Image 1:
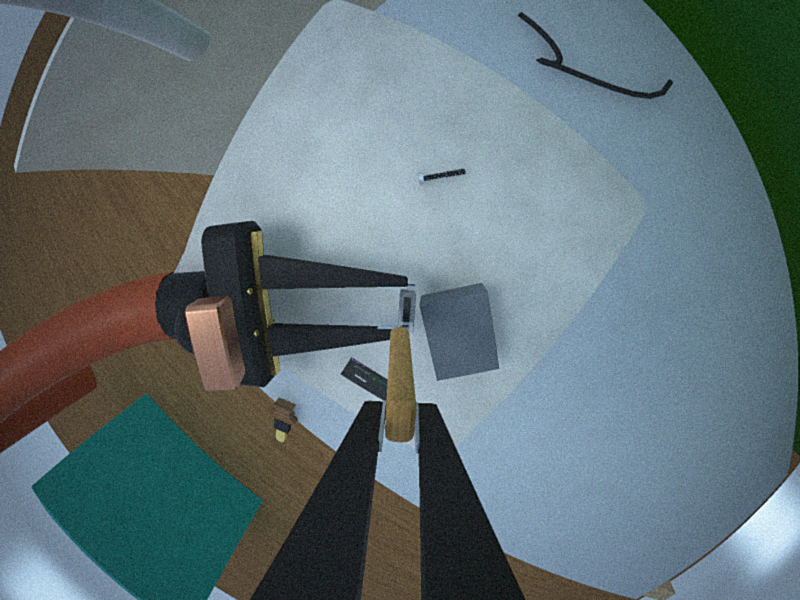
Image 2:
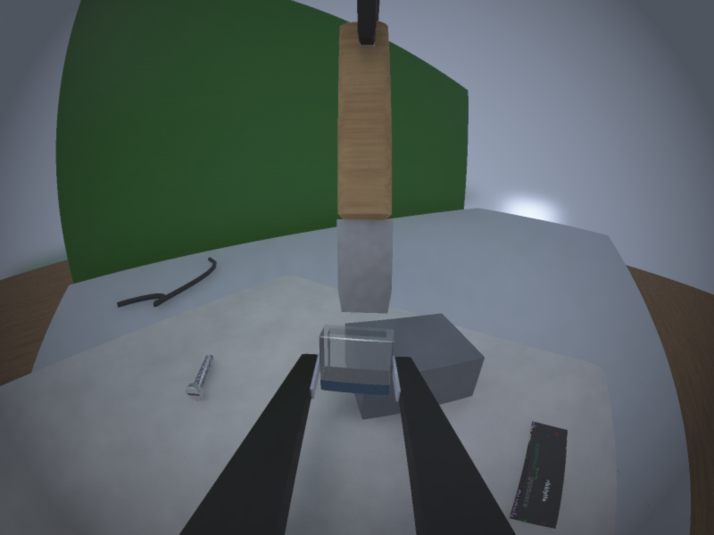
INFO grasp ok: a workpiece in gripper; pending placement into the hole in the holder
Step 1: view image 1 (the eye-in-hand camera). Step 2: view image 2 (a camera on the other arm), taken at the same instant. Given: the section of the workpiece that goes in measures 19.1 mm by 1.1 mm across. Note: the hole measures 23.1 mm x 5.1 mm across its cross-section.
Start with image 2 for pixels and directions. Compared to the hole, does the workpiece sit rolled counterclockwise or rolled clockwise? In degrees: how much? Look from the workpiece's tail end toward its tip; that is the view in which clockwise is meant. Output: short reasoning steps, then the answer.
Across its tip, its midline runs from [342, 311] to [387, 313]
Matched to the hole, that would run from [342, 311] to [387, 313]
So it's rolled about 0°
Final answer: 0°
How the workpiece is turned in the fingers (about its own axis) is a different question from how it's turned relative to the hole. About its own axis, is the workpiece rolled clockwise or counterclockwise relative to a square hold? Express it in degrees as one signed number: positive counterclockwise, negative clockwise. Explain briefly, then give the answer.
Across its tip, its midline runs from [342, 311] to [387, 313]
Square in the fingers, that would run from [342, 311] to [387, 312]
So it's rolled about 2° clockwise
Final answer: -2
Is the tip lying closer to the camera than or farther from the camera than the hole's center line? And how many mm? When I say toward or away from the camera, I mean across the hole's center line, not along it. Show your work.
Image 2: tip at [364, 312], hole at [357, 332]
Image 1: tip at [398, 322], hole at [406, 313]
Let g be the gap along the axis, d the offset away from image 2's camera, and s the offset to the right in image 2
s ≈ 2.4 mm
In image 2 it looks 7.5 mm out along the axis: 0.89 g + 0.46 d - 0.01 s = 7.5
In image 1 it looks -4.9 mm across the axis (right is positive): 1.0 d + 0.02 s = -4.9
Solving: g = 11.0 mm, d = -4.9 mm
Final answer: closer, 4.9 mm
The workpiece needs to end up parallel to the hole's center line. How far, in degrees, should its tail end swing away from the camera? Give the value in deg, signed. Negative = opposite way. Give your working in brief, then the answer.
If it were straight, the workpiece would be seen about 67° from end-on
It's seen about 69° from end-on
Its tail end leans 69 - 67 = 2° farther from the camera, so its tip points closer to the camera
Final answer: -2
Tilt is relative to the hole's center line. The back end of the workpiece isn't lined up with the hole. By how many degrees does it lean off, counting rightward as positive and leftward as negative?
-2°
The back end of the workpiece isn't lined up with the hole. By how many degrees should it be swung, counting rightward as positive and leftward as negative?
+2°
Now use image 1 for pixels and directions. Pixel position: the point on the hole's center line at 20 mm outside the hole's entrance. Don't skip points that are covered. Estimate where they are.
[406, 323]
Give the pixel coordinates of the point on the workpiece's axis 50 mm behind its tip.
[399, 353]
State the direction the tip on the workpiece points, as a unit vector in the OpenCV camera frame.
[-0.01, -0.25, 0.97]
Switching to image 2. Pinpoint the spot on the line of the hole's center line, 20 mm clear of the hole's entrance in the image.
[358, 285]
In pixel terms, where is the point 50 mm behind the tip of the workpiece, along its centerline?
[365, 171]
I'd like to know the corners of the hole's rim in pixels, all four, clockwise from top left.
[329, 327], [386, 331], [386, 337], [327, 333]
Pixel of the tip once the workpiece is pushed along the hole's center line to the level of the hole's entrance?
[363, 338]
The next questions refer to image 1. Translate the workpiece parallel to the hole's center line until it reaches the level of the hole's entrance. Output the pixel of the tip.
[399, 316]
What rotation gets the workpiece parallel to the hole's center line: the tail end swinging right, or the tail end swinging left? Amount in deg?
left, 2°
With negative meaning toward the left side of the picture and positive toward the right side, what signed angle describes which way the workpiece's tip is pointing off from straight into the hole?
-2°
